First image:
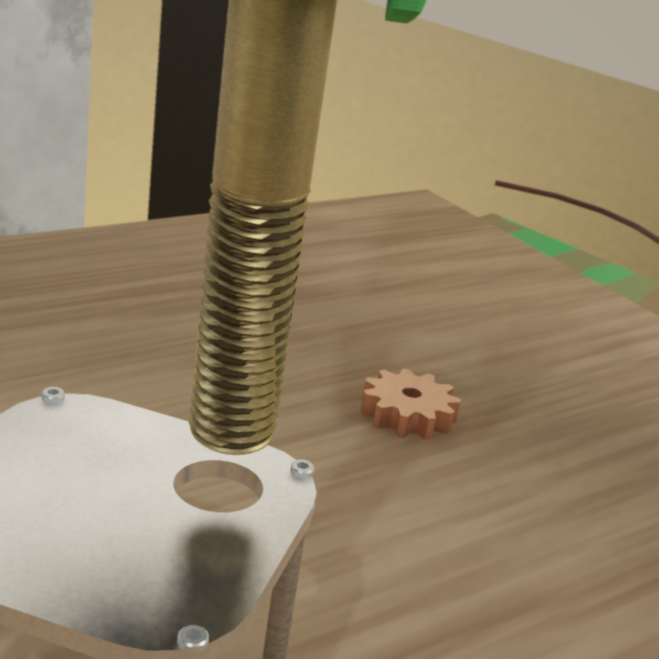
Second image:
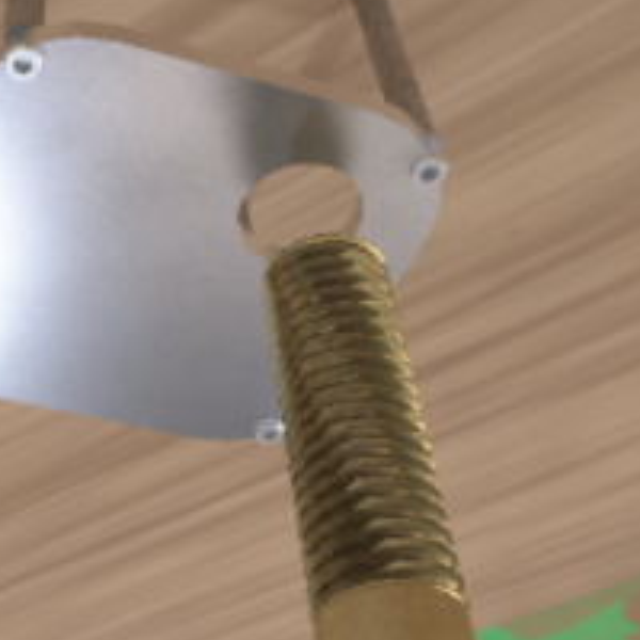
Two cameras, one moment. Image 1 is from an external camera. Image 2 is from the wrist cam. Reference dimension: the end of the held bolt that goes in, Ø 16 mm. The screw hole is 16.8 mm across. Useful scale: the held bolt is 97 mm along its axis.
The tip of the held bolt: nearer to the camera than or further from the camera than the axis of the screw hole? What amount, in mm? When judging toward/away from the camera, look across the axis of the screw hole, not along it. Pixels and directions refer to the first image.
0 mm

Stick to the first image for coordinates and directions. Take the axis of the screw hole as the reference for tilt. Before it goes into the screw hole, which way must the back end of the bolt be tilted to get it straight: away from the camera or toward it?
The back end must be tilted 5° away from the camera.

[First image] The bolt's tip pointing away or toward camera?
away
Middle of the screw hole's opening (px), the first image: (218, 485)
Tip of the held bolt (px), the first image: (232, 430)
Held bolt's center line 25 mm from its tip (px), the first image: (246, 312)
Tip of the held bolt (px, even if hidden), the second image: (323, 274)
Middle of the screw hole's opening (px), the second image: (300, 216)
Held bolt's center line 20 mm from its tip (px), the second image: (346, 397)
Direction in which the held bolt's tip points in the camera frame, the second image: [-0.01, -0.77, 0.64]
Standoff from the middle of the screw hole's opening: 12 mm
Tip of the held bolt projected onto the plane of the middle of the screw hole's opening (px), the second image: (310, 215)
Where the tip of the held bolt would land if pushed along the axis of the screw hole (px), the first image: (225, 485)

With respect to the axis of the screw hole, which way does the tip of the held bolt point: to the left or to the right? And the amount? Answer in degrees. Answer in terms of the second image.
Right, 1°
